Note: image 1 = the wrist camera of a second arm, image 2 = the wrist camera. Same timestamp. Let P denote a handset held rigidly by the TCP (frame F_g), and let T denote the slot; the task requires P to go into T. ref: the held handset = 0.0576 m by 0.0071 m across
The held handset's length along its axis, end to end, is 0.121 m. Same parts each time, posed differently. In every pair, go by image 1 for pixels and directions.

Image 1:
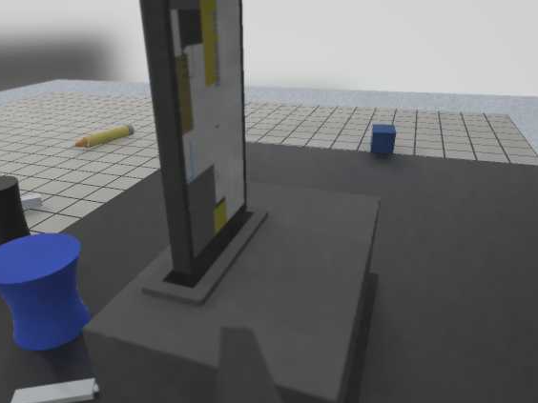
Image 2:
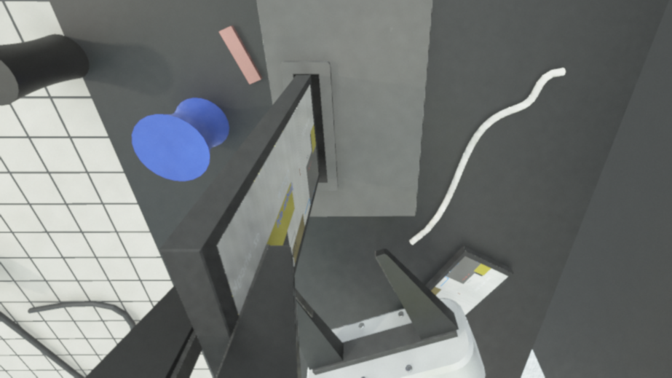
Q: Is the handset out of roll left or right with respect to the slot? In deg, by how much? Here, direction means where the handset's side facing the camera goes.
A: 0°
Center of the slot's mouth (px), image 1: (214, 241)
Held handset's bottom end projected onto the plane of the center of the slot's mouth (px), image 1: (215, 238)

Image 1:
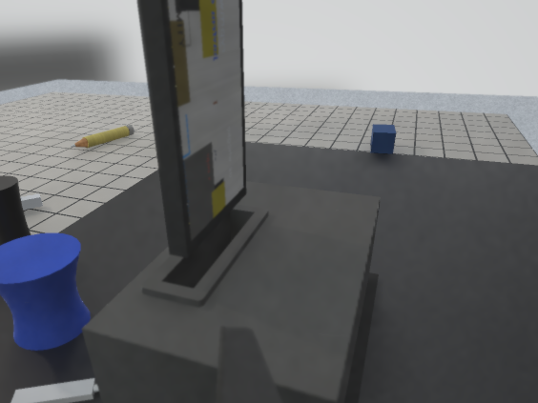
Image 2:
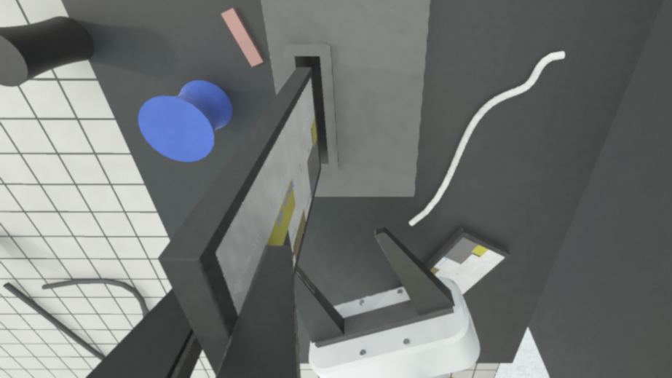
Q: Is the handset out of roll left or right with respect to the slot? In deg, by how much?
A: 0°
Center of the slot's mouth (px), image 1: (214, 241)
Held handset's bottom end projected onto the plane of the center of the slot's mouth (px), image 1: (214, 241)

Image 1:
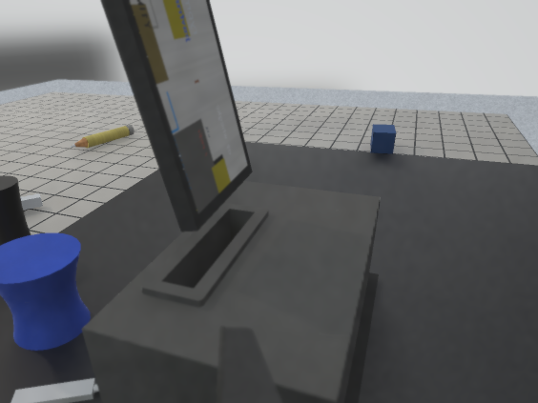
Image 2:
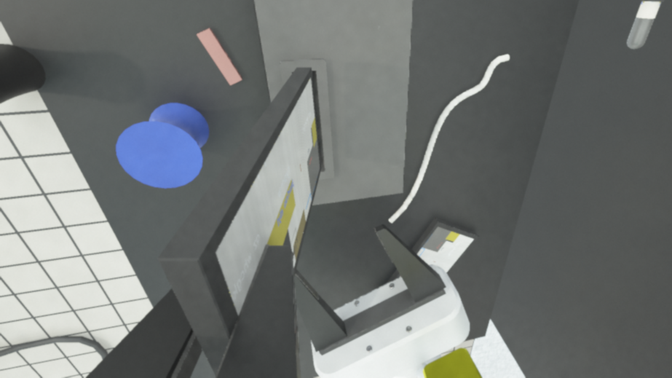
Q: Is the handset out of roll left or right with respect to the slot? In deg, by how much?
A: 0°
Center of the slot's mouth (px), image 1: (214, 241)
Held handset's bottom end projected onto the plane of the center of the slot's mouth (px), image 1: (223, 232)

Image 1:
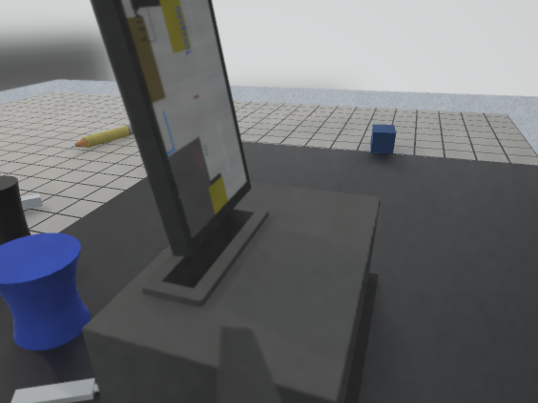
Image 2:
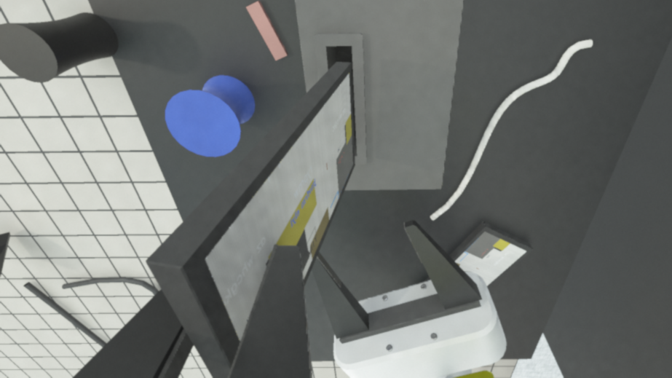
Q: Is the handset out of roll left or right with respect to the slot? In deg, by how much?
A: 1° left
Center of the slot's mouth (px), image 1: (214, 241)
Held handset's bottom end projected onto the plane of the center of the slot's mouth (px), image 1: (219, 244)
